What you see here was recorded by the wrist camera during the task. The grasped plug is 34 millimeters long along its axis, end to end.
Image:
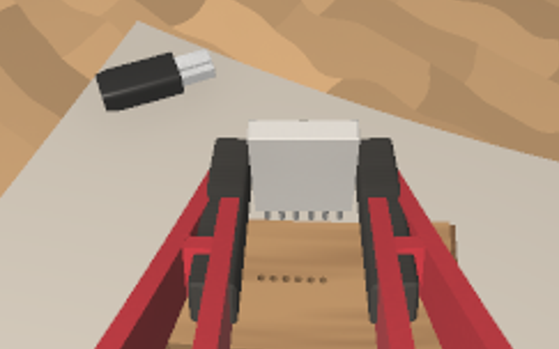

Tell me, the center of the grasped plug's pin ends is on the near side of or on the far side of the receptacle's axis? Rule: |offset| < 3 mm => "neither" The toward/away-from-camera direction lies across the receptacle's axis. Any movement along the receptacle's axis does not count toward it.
neither

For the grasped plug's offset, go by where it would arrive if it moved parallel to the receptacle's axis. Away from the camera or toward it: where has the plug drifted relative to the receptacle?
Away from it

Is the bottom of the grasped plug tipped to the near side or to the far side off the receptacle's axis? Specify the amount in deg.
0°
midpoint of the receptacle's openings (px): (292, 278)
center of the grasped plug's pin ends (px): (303, 217)
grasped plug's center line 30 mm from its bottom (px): (303, 141)
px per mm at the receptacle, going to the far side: 4.2
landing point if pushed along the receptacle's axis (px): (303, 272)
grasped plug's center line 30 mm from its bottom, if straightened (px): (303, 141)
